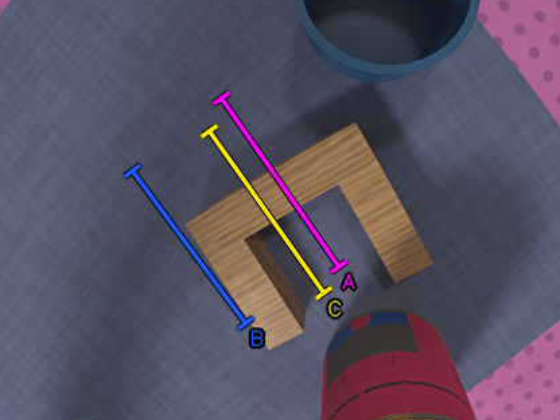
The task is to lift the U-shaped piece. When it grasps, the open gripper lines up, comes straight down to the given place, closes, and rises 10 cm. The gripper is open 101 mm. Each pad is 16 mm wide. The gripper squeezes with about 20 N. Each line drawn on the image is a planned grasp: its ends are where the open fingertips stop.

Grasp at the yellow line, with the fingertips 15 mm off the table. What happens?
It's held firmly, and lifts cleanly.
